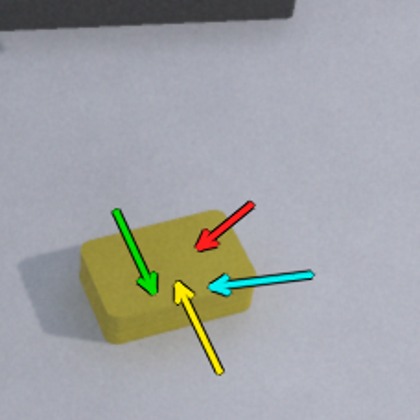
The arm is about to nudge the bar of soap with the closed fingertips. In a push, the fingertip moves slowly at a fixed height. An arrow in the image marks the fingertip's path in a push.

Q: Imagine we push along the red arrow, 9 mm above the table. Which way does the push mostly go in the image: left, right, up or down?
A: left

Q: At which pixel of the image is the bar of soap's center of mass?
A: [166, 276]

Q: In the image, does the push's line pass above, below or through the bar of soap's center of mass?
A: Through it

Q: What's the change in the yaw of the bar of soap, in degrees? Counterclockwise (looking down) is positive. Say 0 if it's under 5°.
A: 0
